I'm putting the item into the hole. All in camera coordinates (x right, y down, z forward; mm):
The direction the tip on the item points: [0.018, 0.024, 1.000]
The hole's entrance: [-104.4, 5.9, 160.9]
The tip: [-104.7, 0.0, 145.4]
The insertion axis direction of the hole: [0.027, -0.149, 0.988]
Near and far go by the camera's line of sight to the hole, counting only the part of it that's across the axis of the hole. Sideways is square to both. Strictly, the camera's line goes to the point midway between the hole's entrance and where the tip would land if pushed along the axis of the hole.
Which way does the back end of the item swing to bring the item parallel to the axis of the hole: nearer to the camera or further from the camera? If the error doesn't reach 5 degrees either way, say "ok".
ok
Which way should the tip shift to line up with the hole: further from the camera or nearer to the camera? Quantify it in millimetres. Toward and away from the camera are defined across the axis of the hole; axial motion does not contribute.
Further, 2.1 mm
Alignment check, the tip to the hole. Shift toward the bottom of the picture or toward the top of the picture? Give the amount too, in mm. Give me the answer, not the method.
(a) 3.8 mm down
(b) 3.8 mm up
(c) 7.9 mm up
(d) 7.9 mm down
d
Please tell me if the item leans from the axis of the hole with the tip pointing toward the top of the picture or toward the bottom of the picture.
Down
